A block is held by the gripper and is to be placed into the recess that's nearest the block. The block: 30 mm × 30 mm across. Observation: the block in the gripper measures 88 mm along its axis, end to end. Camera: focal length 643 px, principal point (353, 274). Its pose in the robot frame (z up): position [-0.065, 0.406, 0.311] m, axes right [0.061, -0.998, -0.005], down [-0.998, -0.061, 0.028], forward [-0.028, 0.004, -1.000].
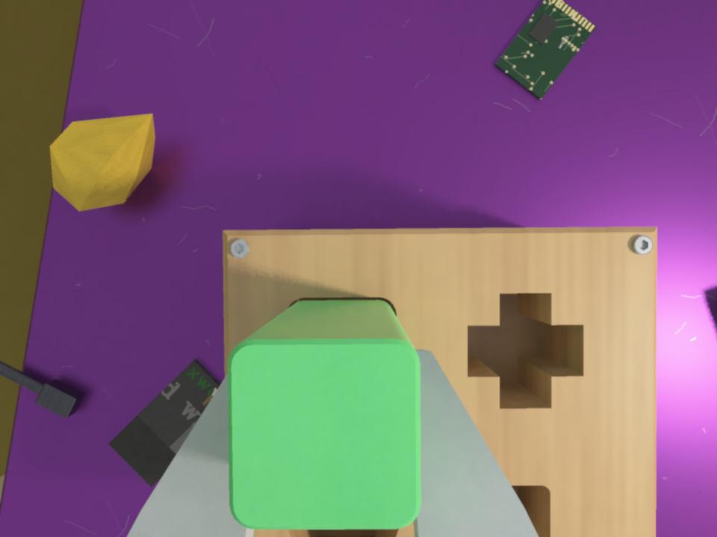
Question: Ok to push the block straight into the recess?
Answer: Yes. It's lined up and straight, so push it straight in.

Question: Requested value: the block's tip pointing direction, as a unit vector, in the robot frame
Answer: [0.00, -0.01, -1.00]

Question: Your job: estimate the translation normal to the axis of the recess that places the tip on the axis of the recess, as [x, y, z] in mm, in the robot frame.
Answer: [-0.6, -0.1, 0.0]

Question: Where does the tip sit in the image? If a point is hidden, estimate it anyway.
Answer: (341, 351)

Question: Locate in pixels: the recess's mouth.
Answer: (341, 352)

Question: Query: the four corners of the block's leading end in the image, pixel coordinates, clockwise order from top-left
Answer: (292, 303), (389, 302), (390, 399), (293, 399)

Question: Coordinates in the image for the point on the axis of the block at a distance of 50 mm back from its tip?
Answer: (334, 385)

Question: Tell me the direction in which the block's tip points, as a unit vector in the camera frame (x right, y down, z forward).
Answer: [0.01, -0.03, 1.00]

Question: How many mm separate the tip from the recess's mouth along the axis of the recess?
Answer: Hard to tell from nearly end-on: probably 0 to 11 mm. A look from the side would settle it.

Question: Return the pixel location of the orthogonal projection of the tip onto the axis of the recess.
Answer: (341, 353)

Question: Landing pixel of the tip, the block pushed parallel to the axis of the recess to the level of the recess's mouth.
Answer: (341, 350)
